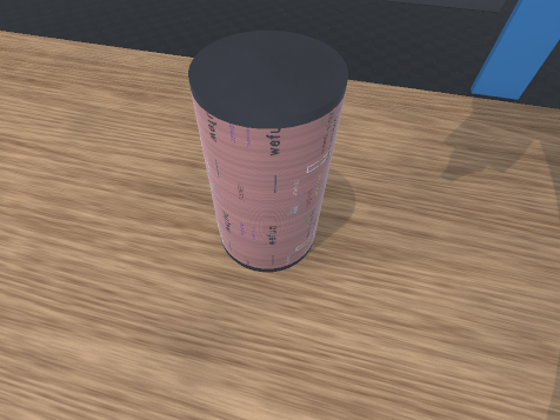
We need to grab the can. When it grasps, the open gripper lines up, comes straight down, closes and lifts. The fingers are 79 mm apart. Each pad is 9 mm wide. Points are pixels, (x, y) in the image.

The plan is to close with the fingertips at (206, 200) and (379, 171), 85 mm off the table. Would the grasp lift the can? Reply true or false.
false
